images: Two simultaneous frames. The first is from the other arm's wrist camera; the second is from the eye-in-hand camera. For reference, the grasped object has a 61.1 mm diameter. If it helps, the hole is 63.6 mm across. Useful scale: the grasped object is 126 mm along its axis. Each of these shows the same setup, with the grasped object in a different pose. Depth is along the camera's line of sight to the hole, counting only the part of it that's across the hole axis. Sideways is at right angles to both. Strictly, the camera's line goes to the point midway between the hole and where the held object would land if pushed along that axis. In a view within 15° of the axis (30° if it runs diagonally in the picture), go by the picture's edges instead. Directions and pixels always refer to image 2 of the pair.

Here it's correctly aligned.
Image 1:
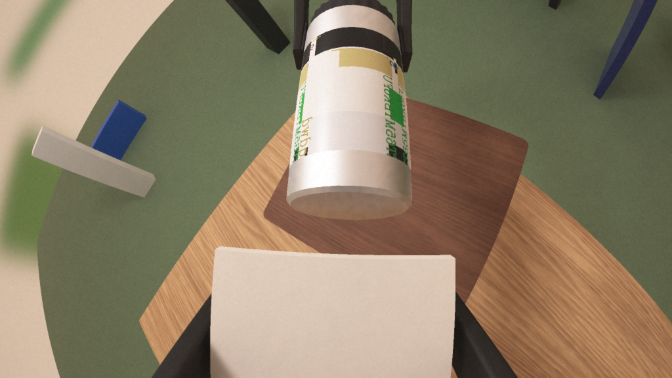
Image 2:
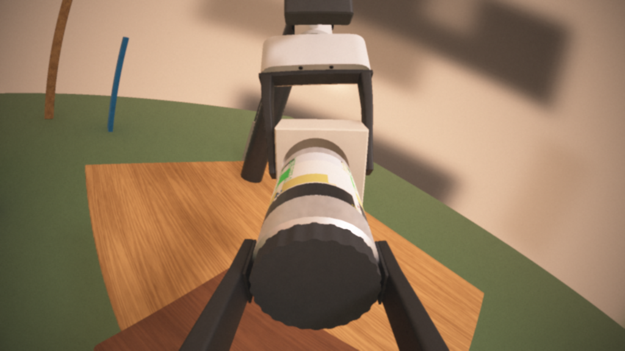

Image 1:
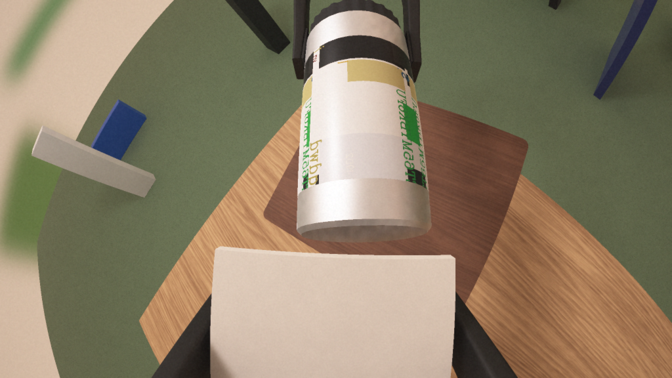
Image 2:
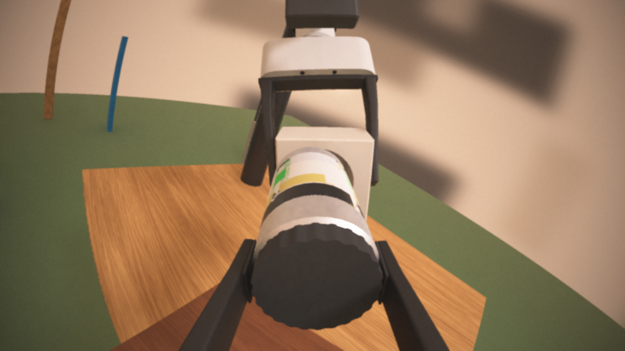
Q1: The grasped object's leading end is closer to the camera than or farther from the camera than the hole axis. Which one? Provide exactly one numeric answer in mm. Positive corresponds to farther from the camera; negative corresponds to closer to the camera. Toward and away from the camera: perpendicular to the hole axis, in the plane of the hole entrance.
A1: -6.4
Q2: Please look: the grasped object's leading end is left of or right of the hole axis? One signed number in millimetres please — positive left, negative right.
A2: 7.2
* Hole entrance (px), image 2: (318, 183)
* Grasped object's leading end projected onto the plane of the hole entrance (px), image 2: (310, 176)

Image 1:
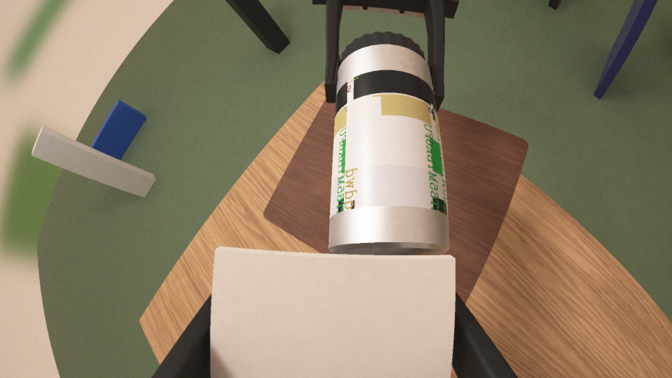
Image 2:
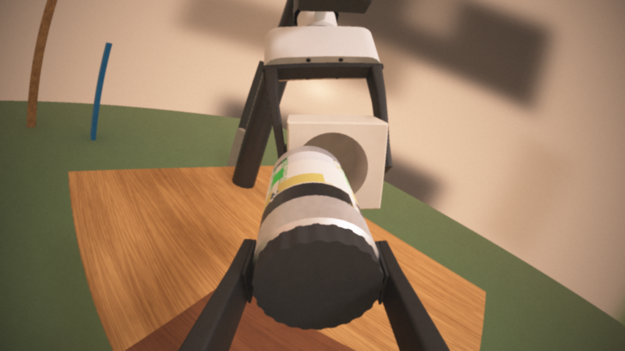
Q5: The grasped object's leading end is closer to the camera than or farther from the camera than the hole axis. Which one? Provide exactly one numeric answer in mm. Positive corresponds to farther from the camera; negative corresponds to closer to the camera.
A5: 3.1
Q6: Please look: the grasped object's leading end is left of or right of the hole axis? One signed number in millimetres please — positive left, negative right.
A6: 22.2
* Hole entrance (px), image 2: (331, 169)
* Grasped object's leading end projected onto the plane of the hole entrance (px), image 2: (307, 178)

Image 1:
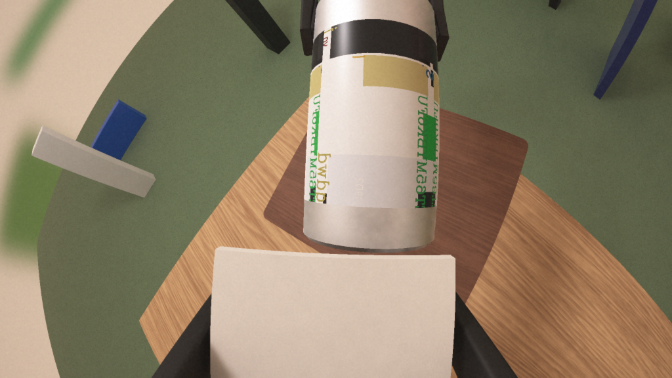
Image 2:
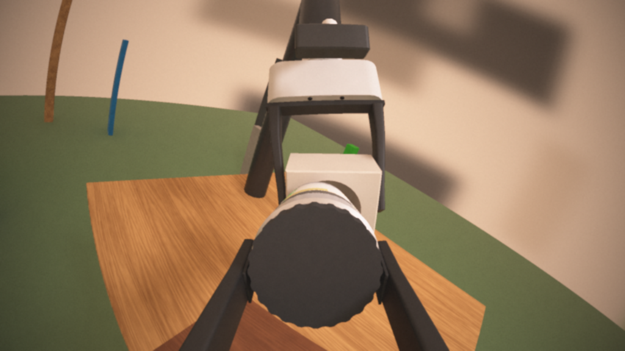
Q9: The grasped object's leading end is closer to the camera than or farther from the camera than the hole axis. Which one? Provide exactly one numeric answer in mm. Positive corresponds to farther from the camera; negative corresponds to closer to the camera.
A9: -2.5
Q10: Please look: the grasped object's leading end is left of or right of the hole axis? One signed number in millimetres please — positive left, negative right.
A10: 9.4
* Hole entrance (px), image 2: (326, 212)
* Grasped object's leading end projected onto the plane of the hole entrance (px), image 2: (316, 210)

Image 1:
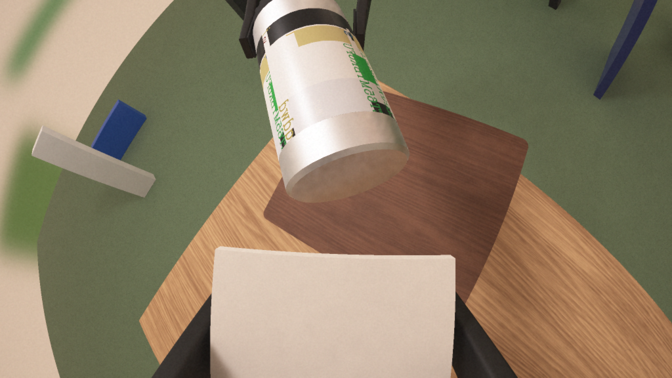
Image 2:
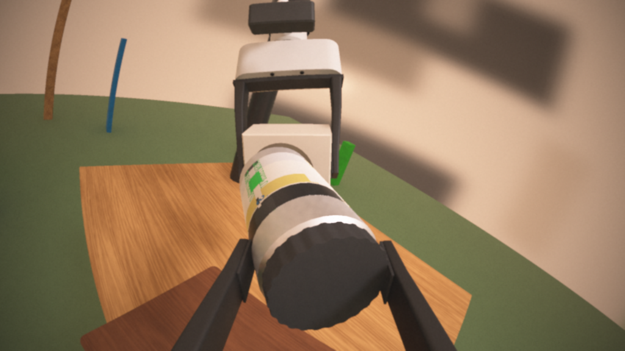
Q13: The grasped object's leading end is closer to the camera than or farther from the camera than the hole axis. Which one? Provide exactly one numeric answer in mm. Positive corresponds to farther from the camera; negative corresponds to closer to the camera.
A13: -7.4
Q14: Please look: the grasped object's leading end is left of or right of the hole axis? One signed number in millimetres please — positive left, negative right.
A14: 2.8
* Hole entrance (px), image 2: (281, 174)
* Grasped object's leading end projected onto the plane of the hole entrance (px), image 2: (281, 167)
